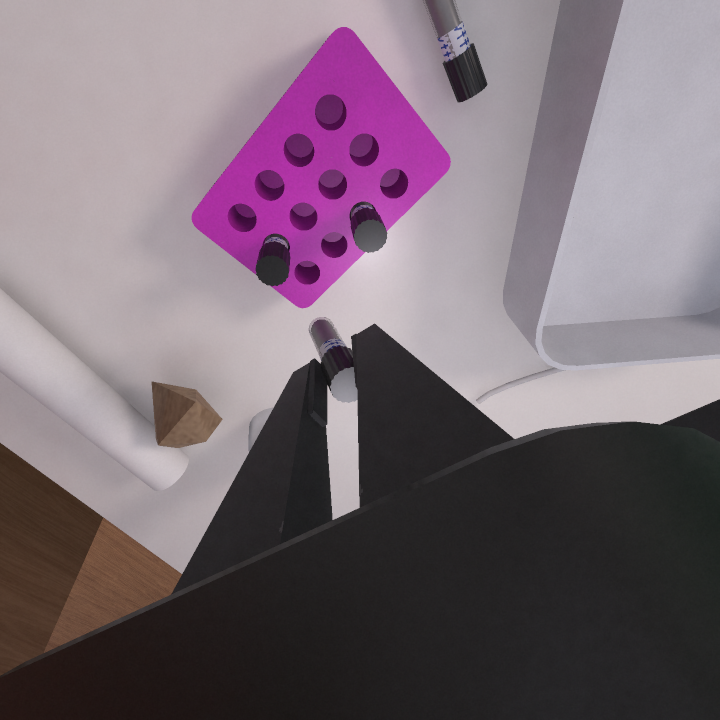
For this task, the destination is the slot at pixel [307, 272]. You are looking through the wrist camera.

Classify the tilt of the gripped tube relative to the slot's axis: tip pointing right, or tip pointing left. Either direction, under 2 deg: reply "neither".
Left

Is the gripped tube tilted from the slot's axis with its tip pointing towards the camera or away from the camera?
Away

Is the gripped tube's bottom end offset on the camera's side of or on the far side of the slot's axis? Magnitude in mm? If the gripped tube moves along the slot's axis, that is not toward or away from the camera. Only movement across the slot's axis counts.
Far side, 7 mm

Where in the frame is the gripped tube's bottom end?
x=320, y=327

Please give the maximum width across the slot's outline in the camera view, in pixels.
26 px

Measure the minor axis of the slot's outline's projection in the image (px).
24 px

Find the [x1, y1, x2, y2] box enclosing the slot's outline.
[294, 260, 320, 284]

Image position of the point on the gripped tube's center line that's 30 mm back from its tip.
x=342, y=369

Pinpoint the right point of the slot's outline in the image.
x=320, y=272

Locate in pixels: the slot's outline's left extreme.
x=294, y=273

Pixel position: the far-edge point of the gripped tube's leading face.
x=321, y=337

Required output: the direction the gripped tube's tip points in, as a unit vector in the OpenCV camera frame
[-0.28, -0.45, 0.85]

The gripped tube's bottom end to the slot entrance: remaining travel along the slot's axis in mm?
29 mm

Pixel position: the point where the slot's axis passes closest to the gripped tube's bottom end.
x=307, y=310

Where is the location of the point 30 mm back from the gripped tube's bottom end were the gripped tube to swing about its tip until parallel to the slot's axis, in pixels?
x=323, y=383

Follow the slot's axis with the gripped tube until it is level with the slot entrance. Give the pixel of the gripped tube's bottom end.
x=318, y=288
